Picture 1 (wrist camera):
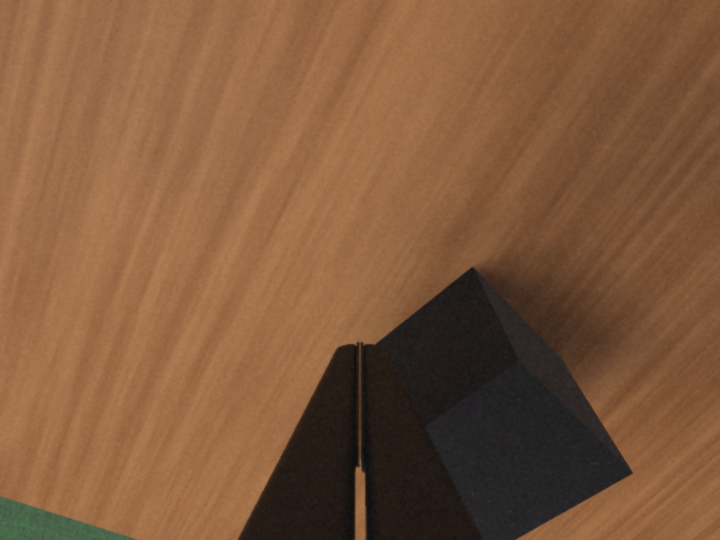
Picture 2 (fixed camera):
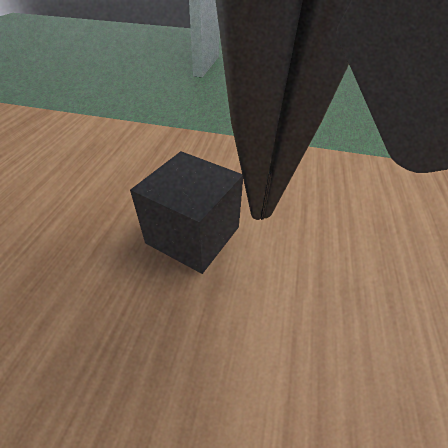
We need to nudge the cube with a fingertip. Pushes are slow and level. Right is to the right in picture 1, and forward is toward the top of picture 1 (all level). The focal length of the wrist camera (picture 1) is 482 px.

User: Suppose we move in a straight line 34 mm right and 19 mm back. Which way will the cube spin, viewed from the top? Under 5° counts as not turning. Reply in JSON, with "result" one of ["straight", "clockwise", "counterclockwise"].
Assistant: {"result": "clockwise"}

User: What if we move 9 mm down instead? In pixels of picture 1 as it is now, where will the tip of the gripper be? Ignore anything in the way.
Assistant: [359, 333]

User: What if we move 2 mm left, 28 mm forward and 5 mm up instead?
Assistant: [349, 261]

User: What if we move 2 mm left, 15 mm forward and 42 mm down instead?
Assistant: [353, 235]

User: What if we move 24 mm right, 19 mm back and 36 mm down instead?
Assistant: [430, 336]

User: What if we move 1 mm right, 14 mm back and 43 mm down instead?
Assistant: [363, 312]

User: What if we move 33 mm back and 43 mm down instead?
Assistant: [359, 356]

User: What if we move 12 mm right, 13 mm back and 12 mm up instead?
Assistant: [410, 423]
